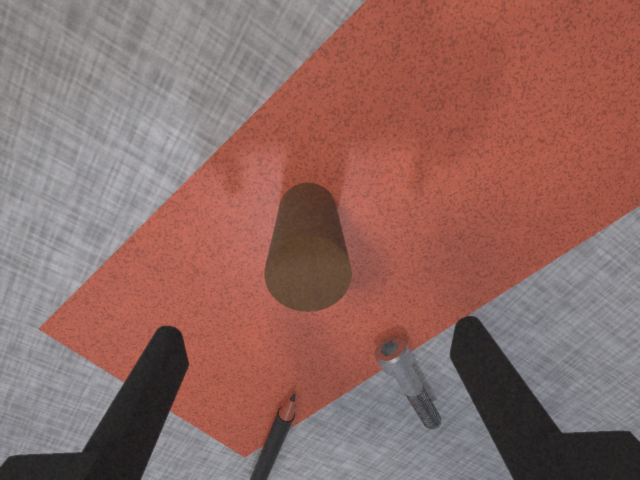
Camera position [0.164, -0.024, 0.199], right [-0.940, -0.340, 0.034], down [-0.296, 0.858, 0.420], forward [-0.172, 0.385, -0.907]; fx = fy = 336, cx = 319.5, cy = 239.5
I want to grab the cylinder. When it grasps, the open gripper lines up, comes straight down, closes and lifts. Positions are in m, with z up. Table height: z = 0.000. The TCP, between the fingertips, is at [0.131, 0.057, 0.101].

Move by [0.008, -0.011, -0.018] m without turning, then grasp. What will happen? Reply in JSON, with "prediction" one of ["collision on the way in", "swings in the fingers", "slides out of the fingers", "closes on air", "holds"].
{"prediction": "closes on air"}

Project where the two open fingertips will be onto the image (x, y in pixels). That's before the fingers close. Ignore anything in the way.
[187, 288] and [429, 281]

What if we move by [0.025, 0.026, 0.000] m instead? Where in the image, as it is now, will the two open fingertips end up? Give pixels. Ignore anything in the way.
[110, 378] and [363, 370]

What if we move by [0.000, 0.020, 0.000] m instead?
[177, 383] and [425, 374]

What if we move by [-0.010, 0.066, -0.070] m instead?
[219, 348] and [372, 343]

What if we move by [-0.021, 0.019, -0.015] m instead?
[237, 365] and [456, 357]

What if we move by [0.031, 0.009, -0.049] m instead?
[153, 275] and [350, 269]

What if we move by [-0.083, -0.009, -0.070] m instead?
[371, 285] and [534, 280]

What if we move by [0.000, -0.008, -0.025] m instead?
[209, 292] and [436, 285]
